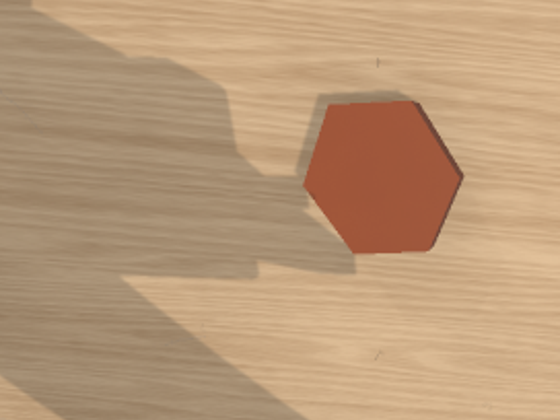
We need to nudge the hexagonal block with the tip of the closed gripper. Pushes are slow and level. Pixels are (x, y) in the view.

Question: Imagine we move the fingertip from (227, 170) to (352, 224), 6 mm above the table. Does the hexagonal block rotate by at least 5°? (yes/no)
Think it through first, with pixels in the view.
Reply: In the view, it goes mostly right.
The center of mass is at (386, 180).
The push's line passes below the center of mass.
Pushing right, below the center of mass, turns it counterclockwise.
Answer: yes
